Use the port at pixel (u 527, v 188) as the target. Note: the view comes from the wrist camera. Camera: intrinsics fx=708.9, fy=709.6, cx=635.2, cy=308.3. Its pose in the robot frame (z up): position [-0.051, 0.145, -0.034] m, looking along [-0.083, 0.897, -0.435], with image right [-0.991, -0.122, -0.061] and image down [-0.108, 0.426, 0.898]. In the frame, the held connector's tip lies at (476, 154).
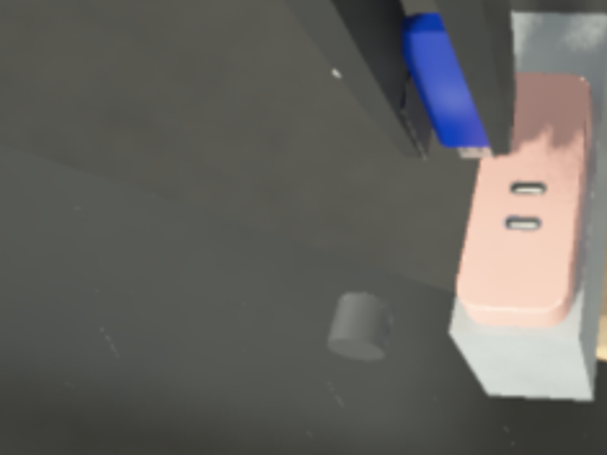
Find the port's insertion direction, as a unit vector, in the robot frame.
[-0.14, 0.99, 0.00]

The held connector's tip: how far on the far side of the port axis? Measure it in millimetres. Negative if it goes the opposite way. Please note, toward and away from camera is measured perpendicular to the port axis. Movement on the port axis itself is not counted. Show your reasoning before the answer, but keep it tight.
Tip at (476, 154), port at (527, 188)
Gap along the axis ≈ 12.1 mm
Pushed straight in, it lands at (486, 183)
Its miss has a component of 16.0 px further from the camera
Scale that way ≈ 3.06 px/mm
Offset = 16.0 / 3.06 = 5.2 mm
=> +5.2

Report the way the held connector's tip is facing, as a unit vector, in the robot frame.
[-0.14, 0.99, 0.00]

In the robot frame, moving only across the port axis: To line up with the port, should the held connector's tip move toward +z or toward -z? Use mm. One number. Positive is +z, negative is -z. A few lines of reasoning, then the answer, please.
Move to the right ≈ 10.1 mm, along [-0.92, -0.13, -0.37]
Move further from the camera ≈ -5.2 mm, along [0.37, 0.05, -0.93]
z: 10.1 × -0.37 + -5.2 × -0.93 = 1.1 mm
=> +1.1

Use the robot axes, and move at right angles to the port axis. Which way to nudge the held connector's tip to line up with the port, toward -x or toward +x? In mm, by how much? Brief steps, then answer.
Move to the right ≈ 10.1 mm, along [-0.92, -0.13, -0.37]
Move further from the camera ≈ -5.2 mm, along [0.37, 0.05, -0.93]
x: 10.1 × -0.92 + -5.2 × 0.37 = -11.2 mm
=> 11.2 mm -x

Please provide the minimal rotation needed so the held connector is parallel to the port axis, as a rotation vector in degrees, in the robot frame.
[0, 0, 0]
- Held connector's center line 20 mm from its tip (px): (456, 98)
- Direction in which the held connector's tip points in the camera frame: [0.02, 0.44, 0.90]
